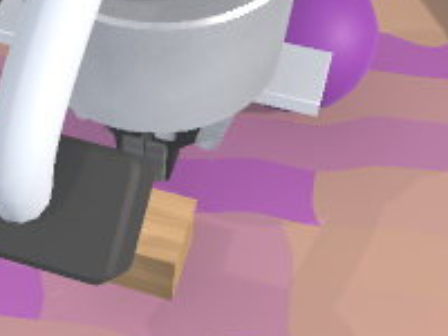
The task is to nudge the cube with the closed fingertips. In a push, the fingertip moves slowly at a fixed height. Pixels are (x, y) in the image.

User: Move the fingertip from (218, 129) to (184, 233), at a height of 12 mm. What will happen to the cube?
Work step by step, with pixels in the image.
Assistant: In the image, it goes mostly down.
The center of mass is at (147, 241).
The push's line passes right of the center of mass.
Pushing down, right of the center of mass, turns it clockwise.
Answer: It slides, and turns clockwise by about 15° (seen from above).
